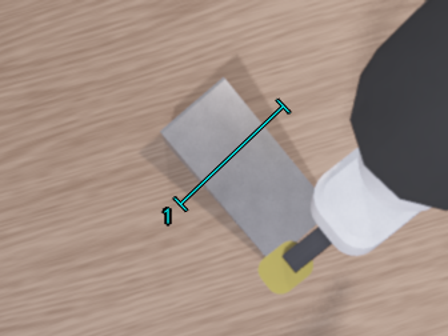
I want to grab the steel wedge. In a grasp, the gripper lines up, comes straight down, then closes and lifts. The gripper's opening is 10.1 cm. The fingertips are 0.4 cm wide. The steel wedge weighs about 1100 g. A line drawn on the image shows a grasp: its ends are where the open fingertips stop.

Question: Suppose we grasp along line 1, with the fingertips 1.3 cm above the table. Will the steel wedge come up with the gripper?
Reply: Yes
